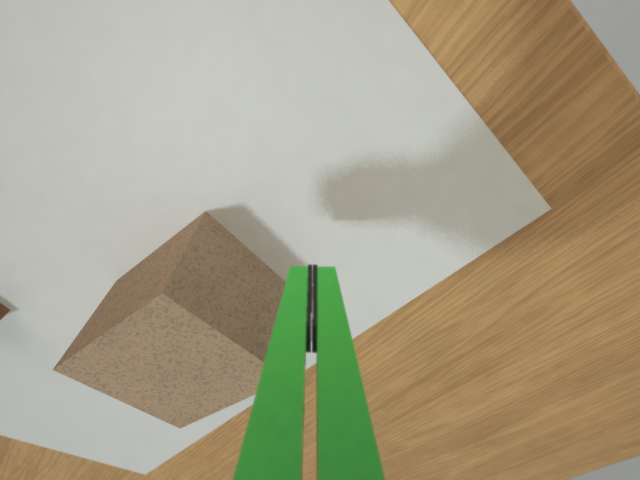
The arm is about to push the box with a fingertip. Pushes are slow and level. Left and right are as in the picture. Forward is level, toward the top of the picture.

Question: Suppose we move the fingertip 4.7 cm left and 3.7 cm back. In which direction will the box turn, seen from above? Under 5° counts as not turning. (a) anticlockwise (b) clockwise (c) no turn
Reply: c

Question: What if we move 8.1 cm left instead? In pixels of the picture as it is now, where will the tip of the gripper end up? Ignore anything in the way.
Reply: (83, 278)

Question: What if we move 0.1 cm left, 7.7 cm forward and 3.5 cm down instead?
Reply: (308, 14)

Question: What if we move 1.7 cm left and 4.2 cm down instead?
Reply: (277, 216)
